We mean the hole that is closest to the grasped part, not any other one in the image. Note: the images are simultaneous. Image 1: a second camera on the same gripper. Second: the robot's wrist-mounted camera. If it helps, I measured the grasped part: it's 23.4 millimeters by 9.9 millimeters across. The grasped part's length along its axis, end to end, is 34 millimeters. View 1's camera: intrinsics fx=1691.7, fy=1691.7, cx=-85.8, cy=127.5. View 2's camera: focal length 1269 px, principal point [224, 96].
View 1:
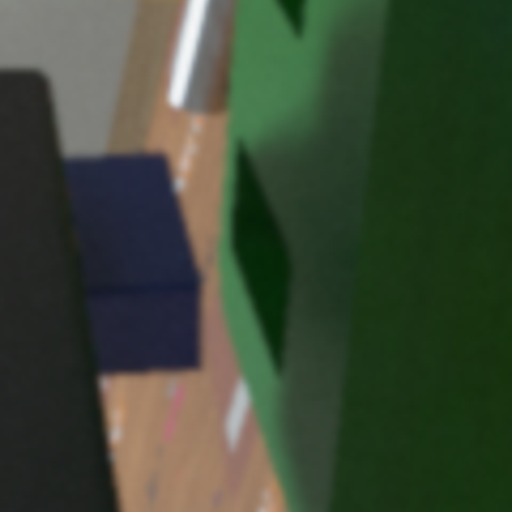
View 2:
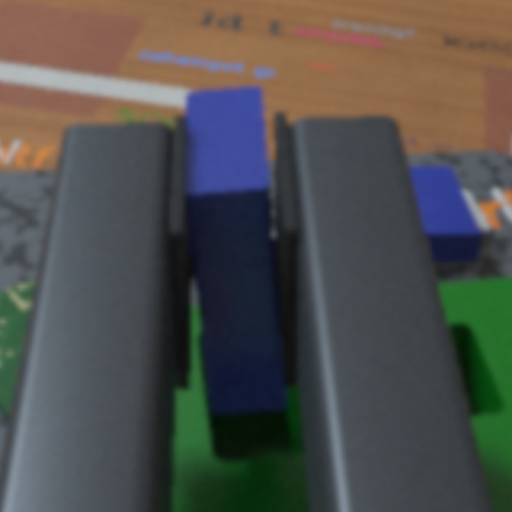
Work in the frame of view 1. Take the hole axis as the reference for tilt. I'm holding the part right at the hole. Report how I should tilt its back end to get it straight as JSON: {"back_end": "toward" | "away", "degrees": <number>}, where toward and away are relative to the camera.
{"back_end": "toward", "degrees": 2}
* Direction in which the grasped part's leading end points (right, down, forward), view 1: [1.00, -0.06, -0.02]

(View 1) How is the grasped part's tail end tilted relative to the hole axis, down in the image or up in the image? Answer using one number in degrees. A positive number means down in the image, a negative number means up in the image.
3

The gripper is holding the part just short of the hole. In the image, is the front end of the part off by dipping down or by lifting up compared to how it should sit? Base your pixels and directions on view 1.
up
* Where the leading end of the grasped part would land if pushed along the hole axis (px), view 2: [247, 388]
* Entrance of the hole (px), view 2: [250, 387]
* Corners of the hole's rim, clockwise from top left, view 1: [237, 128], [293, 258], [280, 388], [228, 244]
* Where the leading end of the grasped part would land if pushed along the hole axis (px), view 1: [257, 255]
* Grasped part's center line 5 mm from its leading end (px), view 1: [129, 258]
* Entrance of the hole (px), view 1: [258, 251]
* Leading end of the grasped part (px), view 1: [182, 255]

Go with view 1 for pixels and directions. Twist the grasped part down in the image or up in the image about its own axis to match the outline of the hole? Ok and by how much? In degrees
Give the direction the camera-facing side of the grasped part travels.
Up, 6°
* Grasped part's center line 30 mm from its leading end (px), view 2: [228, 165]
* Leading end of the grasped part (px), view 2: [246, 349]
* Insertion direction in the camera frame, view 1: [1.00, -0.01, 0.00]

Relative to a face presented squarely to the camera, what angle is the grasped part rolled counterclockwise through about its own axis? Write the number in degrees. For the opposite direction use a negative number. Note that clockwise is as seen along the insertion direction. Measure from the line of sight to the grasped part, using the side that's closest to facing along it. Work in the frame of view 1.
-35
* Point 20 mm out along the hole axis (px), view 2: [248, 272]
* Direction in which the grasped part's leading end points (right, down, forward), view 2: [0.09, 0.86, 0.50]

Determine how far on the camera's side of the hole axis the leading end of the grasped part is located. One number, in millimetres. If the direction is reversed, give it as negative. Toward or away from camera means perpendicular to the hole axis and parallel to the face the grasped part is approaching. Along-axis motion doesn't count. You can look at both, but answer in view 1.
-0.3

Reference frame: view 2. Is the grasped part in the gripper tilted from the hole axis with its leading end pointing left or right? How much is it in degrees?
Right, 3°

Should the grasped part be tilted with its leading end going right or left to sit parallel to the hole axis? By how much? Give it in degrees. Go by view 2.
Left, 3°
